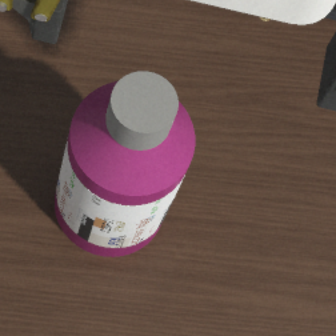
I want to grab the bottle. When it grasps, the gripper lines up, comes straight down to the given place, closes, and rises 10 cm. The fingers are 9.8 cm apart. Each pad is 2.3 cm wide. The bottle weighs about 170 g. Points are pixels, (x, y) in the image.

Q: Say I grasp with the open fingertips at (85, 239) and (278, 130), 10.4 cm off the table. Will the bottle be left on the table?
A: Yes.
